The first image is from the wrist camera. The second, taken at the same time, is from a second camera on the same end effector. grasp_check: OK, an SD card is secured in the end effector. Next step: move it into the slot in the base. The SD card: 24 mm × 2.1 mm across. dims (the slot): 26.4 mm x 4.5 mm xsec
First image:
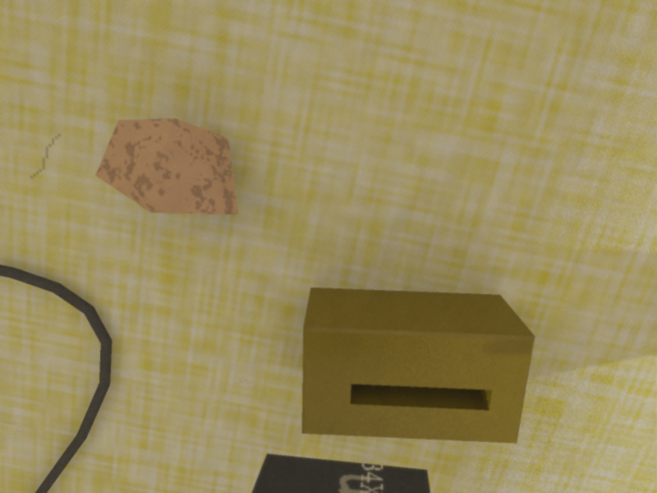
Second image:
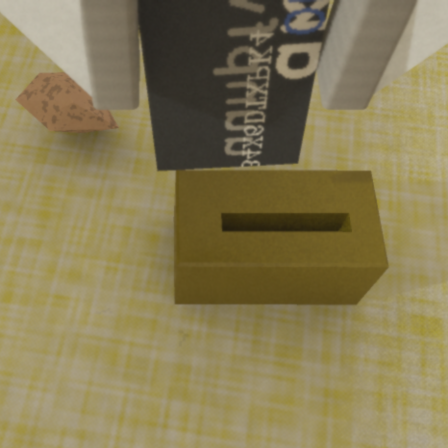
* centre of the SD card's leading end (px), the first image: (345, 466)
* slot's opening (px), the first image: (420, 397)
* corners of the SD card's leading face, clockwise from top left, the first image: (267, 452), (427, 468), (426, 481), (267, 465)
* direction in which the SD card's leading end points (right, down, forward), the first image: [0.11, -0.18, 0.98]
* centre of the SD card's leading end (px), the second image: (226, 163)
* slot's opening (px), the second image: (286, 222)
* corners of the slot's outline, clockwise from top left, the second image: (221, 212), (349, 213), (352, 231), (221, 231)
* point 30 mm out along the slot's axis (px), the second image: (327, 121)
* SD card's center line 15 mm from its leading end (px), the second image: (228, 93)
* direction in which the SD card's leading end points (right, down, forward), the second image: [0.08, 0.50, 0.86]
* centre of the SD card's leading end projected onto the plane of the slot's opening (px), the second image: (216, 221)
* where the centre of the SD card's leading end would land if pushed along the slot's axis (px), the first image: (345, 392)

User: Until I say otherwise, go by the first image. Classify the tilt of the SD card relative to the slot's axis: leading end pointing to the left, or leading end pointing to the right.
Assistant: right

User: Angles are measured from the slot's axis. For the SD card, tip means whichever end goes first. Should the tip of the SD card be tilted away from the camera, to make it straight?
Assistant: No

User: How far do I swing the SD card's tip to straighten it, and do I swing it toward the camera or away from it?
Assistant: 7°, toward the camera

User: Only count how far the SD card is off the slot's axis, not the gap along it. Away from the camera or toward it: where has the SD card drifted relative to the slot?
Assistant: Toward it

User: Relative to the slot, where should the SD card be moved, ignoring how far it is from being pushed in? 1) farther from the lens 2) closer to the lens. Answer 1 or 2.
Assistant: 1
